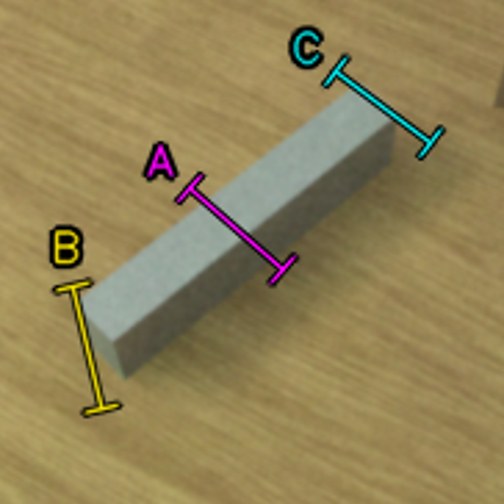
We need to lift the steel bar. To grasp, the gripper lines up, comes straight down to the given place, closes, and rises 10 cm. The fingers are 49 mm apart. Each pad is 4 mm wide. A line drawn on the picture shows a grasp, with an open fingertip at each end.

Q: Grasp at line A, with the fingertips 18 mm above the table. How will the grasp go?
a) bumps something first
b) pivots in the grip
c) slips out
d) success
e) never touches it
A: d
